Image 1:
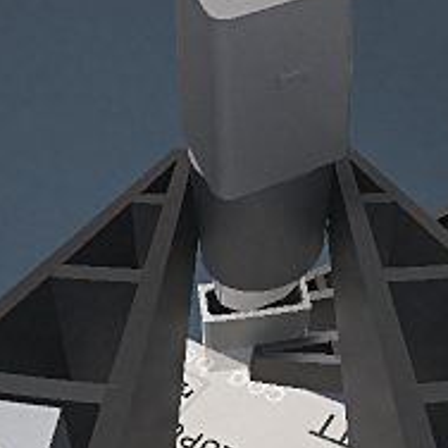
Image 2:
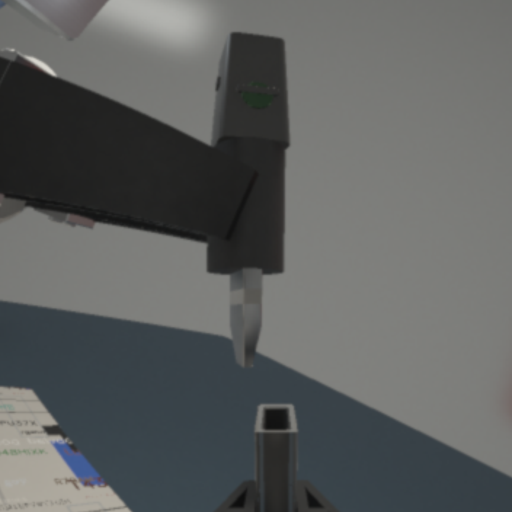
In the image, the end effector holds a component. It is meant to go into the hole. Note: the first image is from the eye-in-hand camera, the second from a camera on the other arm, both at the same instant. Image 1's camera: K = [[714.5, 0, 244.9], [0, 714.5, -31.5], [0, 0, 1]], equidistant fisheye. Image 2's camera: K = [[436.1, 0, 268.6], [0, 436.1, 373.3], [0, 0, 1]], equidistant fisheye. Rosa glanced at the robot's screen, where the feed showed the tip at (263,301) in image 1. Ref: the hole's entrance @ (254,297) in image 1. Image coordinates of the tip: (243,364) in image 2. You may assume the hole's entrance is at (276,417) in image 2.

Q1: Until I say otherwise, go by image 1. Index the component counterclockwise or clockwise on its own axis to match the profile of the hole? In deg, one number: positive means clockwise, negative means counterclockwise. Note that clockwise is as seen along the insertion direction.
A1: 15
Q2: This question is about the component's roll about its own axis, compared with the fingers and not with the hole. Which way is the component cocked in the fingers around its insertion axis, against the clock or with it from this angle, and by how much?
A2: Against the clock, 25°
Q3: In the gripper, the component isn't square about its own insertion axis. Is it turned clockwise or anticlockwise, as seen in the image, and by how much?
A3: anticlockwise, 25°
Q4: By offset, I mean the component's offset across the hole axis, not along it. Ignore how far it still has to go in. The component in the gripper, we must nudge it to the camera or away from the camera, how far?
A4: Away from the camera, 8 mm.
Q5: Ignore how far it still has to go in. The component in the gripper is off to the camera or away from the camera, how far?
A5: To the camera, 8 mm.
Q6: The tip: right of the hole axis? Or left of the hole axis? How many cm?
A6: right, 0.2 cm
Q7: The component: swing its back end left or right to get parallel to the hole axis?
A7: right
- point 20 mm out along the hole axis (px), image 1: (256,253)
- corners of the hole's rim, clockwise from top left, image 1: (206,291), (296,279), (302,302), (210,314)
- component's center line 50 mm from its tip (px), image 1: (263,148)
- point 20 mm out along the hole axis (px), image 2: (275,337)
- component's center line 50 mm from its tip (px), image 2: (247,163)
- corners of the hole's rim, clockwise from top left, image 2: (264,407), (287,406), (289,429), (262,429)
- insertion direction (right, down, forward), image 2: [0.01, 0.98, 0.18]
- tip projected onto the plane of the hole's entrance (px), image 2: (245,417)
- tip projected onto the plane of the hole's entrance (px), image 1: (260,327)
